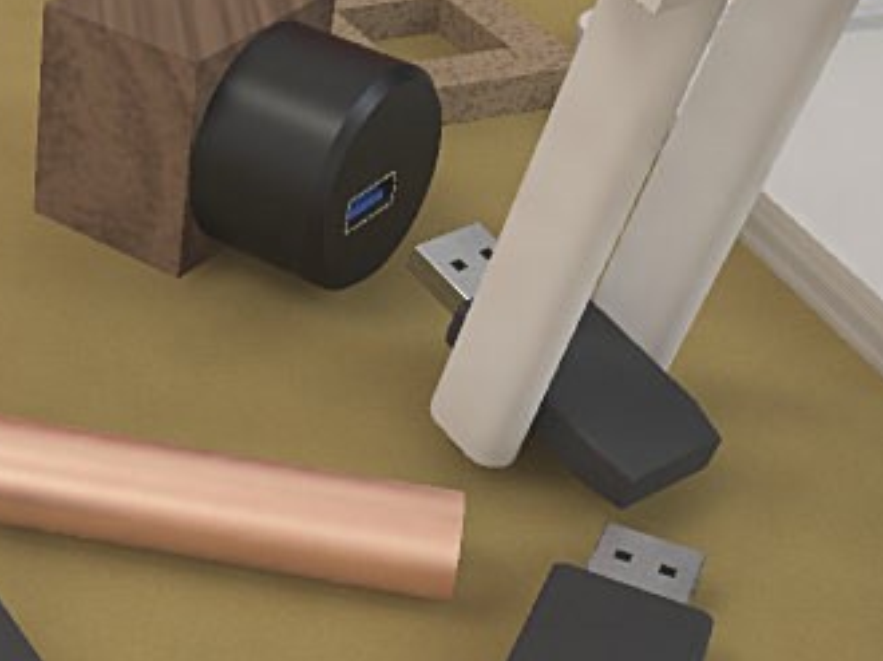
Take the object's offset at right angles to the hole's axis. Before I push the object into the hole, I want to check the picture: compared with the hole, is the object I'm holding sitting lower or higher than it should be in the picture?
lower
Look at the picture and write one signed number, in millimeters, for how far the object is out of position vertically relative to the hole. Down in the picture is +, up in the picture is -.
+2 mm
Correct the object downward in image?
No
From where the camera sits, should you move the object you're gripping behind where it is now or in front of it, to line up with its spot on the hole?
Behind
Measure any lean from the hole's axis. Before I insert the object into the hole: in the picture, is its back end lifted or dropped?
Dropped
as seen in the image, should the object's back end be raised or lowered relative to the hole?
it should be raised.
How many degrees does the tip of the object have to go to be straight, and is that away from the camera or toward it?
6°, toward the camera
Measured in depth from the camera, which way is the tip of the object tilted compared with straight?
Away from the camera
